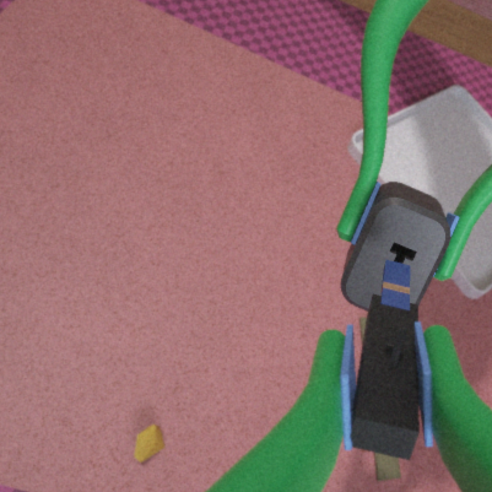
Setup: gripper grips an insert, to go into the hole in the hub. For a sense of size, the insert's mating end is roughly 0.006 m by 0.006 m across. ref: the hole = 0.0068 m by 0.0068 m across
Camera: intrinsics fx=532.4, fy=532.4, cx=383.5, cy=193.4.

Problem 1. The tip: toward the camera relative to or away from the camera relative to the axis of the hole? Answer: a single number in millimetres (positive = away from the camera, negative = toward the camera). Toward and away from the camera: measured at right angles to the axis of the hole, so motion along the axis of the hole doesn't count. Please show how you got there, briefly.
Tip at (395, 272), hole at (400, 257)
Gap along the axis ≈ 15.3 mm
Pushed straight in, it lands at (394, 251)
Its miss has a component of 6.8 px toward the camera
Scale that way ≈ 3.53 px/mm
Offset = 6.8 / 3.53 = 1.9 mm
Final answer: -1.9

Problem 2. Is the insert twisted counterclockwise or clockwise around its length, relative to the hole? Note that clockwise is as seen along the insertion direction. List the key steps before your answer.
Across its tip, its midline runs from (383, 269) to (407, 275)
Matched to the hole, that would run from (383, 268) to (406, 277)
So it's rolled about 10° counterclockwise
Final answer: counterclockwise

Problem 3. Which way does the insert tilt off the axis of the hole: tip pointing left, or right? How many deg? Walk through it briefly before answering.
Tip at (395, 272)
50 mm back along its center line: (383, 434)
If it were straight, that would be at (399, 399)
The difference has a component of 17.9 px left
At about 6.66 px/mm, that's 17.9 / 6.66 = 2.7 mm
Its back end leans asin(2.7 / 50) = 3° that way, so its tip points right
Final answer: right, 3°

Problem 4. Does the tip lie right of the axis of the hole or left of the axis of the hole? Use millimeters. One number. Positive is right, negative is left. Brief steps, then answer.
Tip at (395, 272), hole at (400, 257)
Gap along the axis ≈ 15.3 mm
Pushed straight in, it lands at (394, 251)
Its miss has a component of 5.4 px left
Scale that way ≈ 3.73 px/mm
Offset = 5.4 / 3.73 = 1.4 mm
Final answer: -1.4

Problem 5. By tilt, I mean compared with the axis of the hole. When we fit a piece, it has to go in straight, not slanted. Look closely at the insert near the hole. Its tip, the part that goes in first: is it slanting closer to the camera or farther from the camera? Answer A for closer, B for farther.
A

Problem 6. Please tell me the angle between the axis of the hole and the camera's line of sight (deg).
20°

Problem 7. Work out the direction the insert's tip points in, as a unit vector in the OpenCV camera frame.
[0.06, -0.35, 0.93]
